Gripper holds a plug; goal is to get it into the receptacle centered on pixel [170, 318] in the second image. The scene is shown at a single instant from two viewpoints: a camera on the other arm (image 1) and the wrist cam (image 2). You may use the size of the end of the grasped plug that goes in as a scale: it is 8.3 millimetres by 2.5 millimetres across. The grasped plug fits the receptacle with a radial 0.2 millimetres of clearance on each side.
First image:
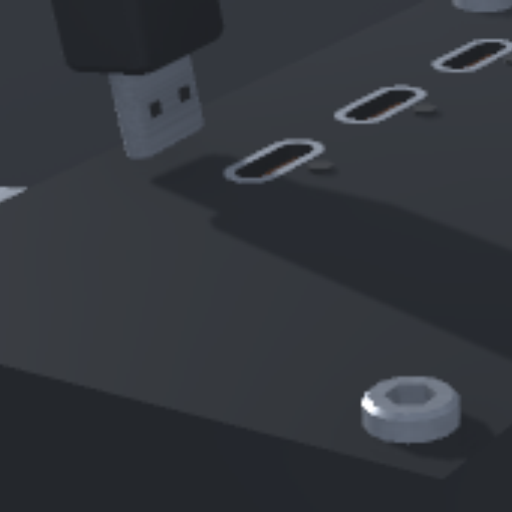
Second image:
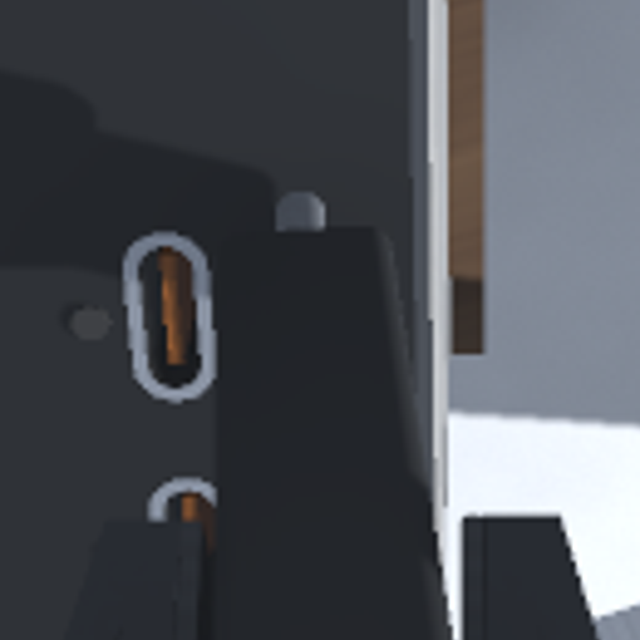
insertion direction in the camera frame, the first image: [0.00, 0.82, 0.57]

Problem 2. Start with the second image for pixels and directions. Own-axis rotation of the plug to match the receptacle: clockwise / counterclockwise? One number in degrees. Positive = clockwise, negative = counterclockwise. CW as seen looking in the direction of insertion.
0
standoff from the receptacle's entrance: 1.5 mm

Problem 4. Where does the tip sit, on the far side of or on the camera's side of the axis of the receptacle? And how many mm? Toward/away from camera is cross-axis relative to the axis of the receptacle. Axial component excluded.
camera's side, 5.5 mm

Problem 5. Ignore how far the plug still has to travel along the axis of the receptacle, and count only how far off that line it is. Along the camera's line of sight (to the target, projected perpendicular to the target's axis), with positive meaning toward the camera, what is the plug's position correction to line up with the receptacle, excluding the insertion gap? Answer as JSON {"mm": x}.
{"mm": -5.5}
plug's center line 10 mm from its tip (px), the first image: (138, 12)
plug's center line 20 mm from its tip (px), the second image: (317, 457)

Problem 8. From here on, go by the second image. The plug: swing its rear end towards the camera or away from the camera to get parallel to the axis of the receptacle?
away

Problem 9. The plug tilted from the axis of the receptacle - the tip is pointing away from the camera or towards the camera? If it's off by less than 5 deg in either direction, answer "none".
none
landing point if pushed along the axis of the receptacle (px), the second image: (304, 249)
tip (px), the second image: (302, 262)
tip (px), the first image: (166, 142)
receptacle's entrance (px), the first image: (274, 160)

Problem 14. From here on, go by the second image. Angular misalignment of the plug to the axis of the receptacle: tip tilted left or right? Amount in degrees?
left, 5 deg
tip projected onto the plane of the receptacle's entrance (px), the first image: (168, 160)

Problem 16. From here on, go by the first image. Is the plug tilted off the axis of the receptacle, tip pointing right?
yes
